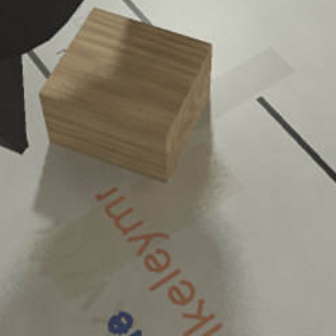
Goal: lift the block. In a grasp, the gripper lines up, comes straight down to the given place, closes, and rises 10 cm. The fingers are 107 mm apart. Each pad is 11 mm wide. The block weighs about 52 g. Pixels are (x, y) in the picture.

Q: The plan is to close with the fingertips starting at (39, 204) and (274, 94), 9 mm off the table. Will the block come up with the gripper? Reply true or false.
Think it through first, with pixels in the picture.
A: Way in: clear.
The fingers overlap it by 25 mm from their tips.
They meet a corner or a slope.
That's too steep for friction to hold.
Answer: false
